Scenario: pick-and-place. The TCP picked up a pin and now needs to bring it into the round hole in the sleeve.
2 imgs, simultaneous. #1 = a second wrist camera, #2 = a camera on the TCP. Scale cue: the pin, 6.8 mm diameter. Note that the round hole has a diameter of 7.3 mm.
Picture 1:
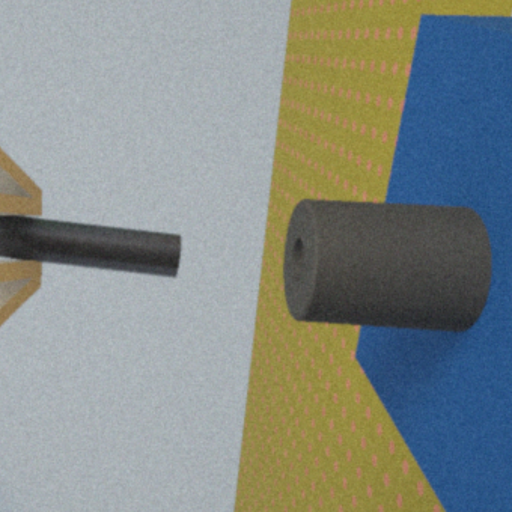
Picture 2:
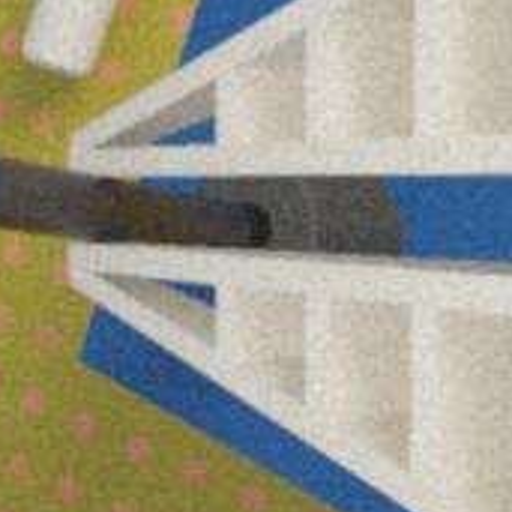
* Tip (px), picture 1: (177, 256)
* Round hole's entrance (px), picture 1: (297, 259)
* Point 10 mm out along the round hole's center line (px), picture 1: (234, 256)
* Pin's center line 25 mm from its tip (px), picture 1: (15, 237)
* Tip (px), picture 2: (224, 230)
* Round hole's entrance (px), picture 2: (247, 230)
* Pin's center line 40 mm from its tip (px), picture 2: (4, 193)
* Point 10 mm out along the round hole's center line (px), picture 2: (205, 228)
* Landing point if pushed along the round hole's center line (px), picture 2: (311, 235)
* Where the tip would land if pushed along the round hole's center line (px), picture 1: (313, 264)

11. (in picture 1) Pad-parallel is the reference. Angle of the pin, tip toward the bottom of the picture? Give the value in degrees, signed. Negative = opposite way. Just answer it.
+6

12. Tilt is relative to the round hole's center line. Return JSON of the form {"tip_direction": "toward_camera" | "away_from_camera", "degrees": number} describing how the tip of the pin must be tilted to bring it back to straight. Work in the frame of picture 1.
{"tip_direction": "toward_camera", "degrees": 2}

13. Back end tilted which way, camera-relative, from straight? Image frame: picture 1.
Toward the camera.

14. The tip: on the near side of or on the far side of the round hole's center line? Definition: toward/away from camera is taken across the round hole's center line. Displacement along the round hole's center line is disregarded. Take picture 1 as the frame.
Near side

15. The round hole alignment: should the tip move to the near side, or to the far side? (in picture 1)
Far side

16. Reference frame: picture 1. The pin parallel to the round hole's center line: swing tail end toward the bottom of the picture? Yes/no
Yes

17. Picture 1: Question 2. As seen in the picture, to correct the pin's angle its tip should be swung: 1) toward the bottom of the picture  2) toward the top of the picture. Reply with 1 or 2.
2
